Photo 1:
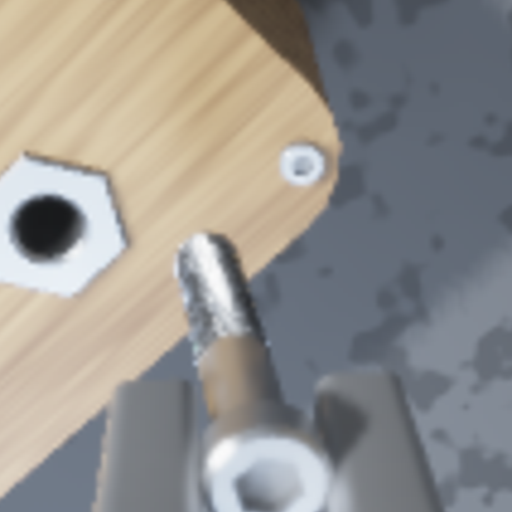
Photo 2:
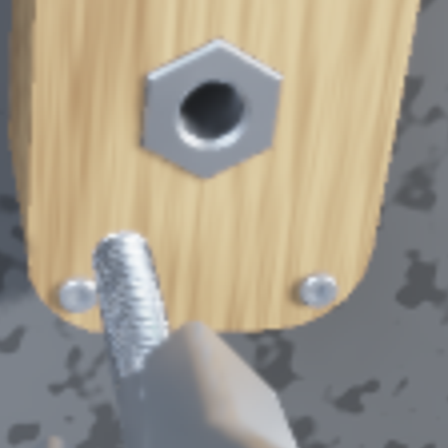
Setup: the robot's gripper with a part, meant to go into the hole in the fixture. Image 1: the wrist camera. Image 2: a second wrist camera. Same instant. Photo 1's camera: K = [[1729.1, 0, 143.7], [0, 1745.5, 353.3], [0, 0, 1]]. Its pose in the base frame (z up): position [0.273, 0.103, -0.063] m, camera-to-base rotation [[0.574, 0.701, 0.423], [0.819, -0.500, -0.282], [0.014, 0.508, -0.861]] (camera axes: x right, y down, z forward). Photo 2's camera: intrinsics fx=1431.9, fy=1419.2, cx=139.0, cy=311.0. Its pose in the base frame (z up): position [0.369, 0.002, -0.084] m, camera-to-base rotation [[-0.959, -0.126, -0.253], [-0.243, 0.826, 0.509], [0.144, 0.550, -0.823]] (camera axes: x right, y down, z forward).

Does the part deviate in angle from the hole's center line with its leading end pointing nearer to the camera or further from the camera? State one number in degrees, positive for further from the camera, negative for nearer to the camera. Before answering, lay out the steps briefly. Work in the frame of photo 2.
If it were straight, the part would be seen about 32° from end-on
It's seen about 37° from end-on
Its rear end leans 37 - 32 = 5° further from the camera, so its leading end points nearer to the camera
So: -5
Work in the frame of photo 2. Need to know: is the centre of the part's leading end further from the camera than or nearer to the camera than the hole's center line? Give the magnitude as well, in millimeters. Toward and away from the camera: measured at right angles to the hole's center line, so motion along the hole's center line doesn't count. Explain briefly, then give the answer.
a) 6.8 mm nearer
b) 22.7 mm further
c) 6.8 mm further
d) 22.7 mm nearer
Photo 2: leading end at (121, 254), hole at (212, 114)
Photo 1: leading end at (206, 260), hole at (48, 230)
Let g be the gap along the axis, d the offset away from photo 2's camera, and s the offset to the right in photo 2
s ≈ -12.8 mm
In photo 2 it looks 8.9 mm out along the axis: 0.47 g + 0.88 d + 0.08 s = 8.9
In photo 1 it looks 1.6 mm out along the axis: 0.45 g - 0.85 d - 0.28 s = 1.6
Solving: g = 8.4 mm, d = 6.8 mm
So: c
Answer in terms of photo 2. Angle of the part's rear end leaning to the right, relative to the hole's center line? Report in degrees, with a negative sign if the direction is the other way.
-2
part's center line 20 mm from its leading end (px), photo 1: (235, 365)
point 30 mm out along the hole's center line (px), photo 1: (36, 400)
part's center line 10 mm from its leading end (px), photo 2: (134, 319)
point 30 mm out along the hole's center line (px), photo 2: (282, 274)
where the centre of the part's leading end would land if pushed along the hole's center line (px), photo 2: (110, 212)
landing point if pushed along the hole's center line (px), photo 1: (202, 218)
